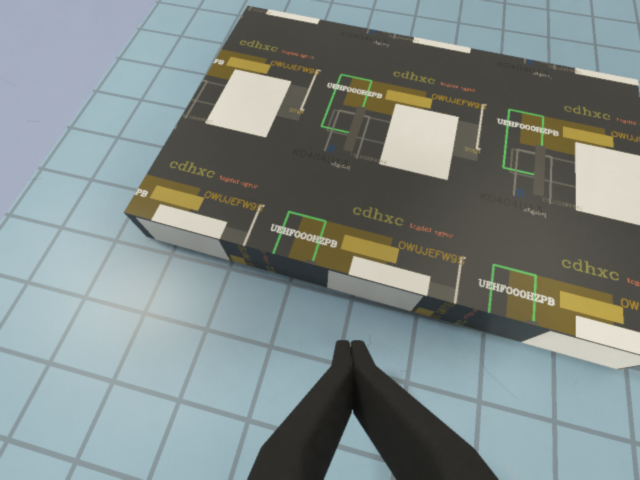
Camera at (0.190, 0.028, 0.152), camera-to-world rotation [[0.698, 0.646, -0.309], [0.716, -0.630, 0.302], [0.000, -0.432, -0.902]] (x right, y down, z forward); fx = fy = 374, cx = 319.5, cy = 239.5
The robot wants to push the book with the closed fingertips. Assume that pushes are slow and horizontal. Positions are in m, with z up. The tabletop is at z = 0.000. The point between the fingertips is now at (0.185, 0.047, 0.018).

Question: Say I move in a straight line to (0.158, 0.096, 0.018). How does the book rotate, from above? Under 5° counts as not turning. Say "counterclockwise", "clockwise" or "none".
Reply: none

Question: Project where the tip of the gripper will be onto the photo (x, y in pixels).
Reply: (385, 225)

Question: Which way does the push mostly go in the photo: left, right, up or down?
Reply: up

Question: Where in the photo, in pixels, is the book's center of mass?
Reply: (400, 155)

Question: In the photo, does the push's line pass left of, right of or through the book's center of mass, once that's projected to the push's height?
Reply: Through it

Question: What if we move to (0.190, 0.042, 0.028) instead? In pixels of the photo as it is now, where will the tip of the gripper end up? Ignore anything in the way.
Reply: (353, 383)

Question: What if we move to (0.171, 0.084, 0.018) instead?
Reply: (389, 266)

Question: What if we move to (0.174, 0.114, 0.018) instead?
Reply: (445, 224)
